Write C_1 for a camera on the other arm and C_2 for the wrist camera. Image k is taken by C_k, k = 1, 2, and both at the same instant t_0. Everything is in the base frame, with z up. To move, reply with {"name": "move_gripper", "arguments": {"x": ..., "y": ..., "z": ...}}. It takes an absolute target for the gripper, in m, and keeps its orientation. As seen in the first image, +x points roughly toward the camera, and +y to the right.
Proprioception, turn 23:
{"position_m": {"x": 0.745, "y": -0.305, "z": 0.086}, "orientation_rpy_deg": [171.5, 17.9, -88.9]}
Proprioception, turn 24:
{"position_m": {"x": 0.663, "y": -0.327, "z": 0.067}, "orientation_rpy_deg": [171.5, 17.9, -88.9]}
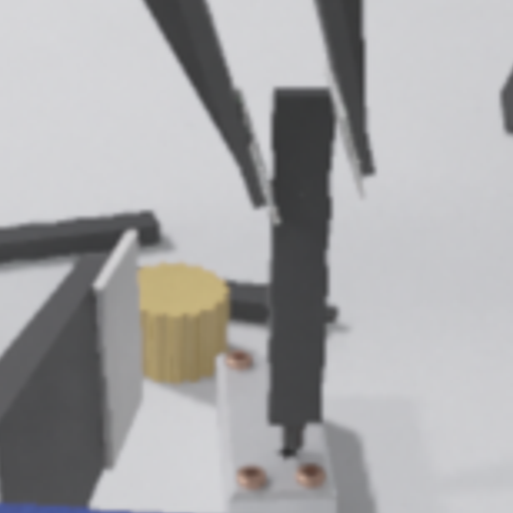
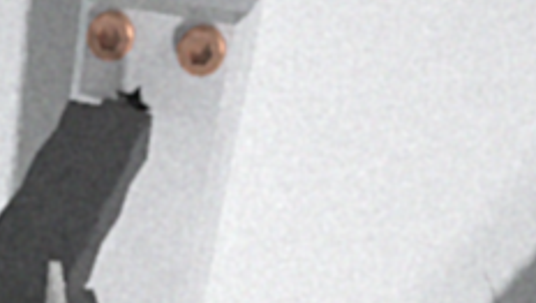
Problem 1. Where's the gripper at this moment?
{"x": 0.663, "y": -0.327, "z": 0.067}
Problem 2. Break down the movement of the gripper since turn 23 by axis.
{"x": -0.082, "y": -0.022, "z": -0.019}
